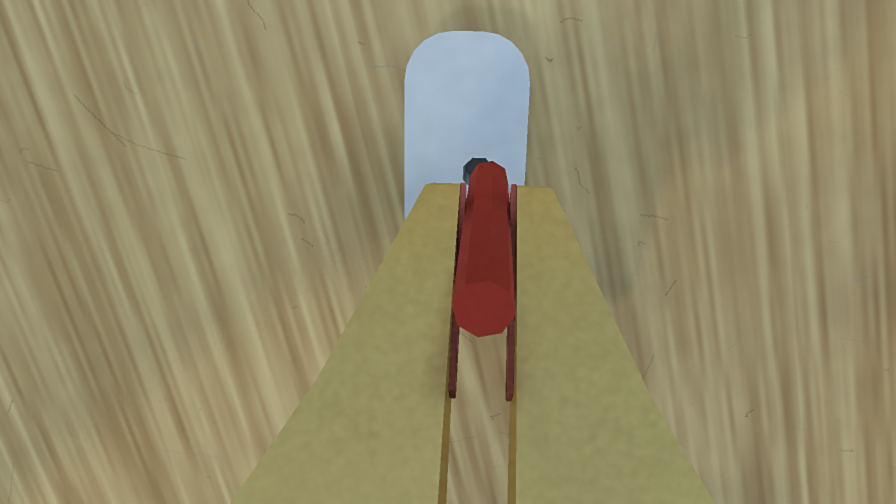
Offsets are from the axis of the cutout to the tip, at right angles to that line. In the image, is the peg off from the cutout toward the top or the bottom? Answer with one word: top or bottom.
top
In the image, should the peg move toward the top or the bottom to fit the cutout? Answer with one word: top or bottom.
bottom
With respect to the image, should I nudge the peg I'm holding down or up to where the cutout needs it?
down
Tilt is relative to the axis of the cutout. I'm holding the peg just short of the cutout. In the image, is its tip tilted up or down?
Up
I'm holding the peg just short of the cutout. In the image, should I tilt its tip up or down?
Down
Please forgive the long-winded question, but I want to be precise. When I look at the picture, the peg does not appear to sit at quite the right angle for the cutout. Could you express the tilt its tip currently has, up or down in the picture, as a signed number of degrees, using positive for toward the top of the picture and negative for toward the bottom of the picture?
+5°
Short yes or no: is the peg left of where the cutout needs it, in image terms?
No
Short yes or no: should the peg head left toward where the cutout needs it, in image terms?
Yes
